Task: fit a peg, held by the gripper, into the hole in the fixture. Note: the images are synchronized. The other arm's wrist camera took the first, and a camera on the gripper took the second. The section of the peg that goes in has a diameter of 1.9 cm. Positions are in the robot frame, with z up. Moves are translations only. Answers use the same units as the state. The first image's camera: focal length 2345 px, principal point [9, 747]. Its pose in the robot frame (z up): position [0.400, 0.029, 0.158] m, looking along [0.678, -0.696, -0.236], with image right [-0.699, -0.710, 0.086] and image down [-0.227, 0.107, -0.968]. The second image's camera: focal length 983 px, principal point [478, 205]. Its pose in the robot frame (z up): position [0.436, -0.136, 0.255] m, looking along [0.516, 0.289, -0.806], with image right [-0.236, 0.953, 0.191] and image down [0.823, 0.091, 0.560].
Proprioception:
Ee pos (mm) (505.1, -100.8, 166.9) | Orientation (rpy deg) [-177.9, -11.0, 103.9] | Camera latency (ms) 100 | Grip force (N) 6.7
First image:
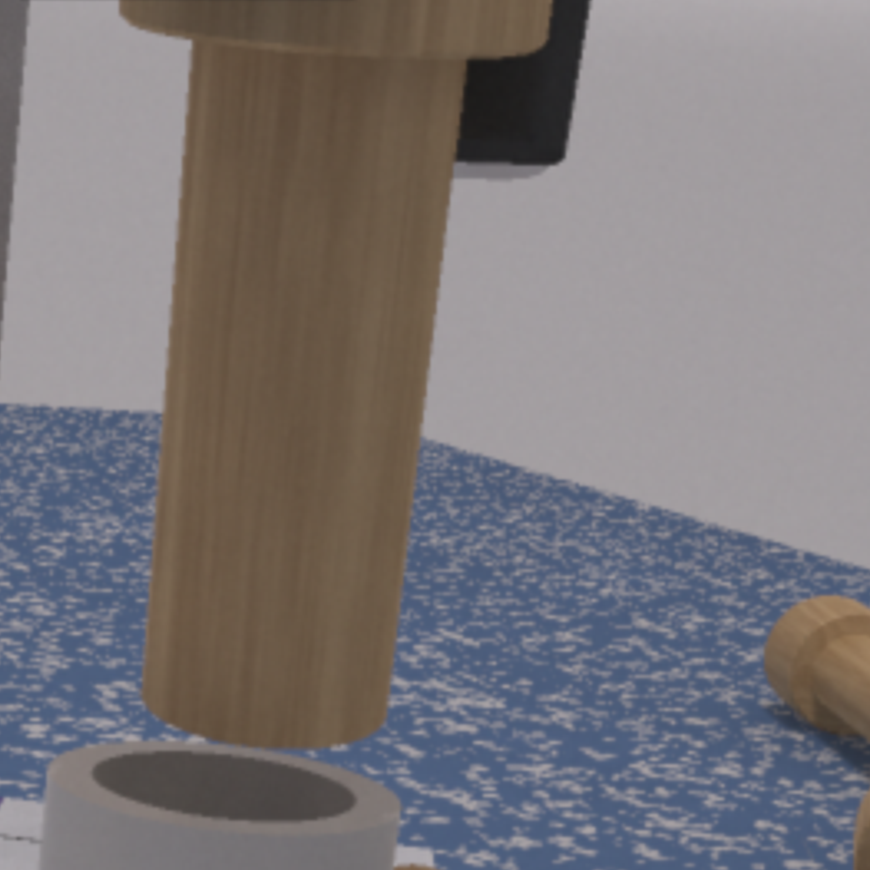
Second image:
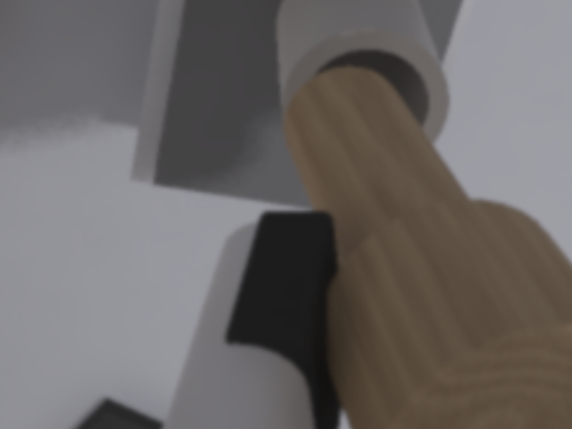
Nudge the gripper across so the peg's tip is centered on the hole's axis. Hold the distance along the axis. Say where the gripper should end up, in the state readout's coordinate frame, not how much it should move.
(504.8, -96.7, 166.9)
